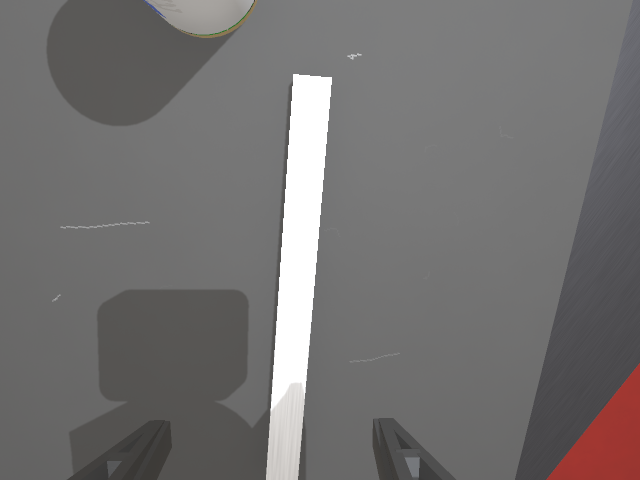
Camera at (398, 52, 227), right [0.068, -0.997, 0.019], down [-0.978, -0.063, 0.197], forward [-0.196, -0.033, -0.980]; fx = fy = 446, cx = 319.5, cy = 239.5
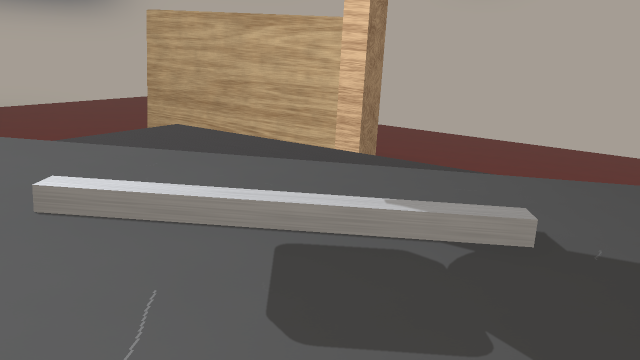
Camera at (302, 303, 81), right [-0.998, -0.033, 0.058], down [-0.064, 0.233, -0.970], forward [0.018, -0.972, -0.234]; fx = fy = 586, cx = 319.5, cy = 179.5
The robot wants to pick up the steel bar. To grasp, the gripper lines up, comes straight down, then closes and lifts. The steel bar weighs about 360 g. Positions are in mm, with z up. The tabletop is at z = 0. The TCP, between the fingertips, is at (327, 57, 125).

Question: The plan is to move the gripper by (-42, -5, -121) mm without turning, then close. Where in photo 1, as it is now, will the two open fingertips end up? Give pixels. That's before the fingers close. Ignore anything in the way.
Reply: (249, 364) and (344, 363)

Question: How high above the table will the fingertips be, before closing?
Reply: 5 mm

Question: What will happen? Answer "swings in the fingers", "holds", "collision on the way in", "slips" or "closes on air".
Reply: holds

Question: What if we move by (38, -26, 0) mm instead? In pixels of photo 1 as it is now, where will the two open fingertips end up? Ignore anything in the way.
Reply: (282, 296) and (494, 295)

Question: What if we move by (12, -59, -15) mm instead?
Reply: (396, 372) and (573, 370)

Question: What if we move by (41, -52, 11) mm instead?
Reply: (399, 305) and (633, 304)

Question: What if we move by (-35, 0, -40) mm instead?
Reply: (205, 450) and (348, 448)

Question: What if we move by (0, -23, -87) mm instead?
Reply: (282, 314) and (396, 314)

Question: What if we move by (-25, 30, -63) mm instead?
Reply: (142, 388) and (270, 387)

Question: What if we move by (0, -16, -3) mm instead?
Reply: (238, 429) and (432, 427)

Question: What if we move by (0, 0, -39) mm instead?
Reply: (206, 361) and (357, 360)
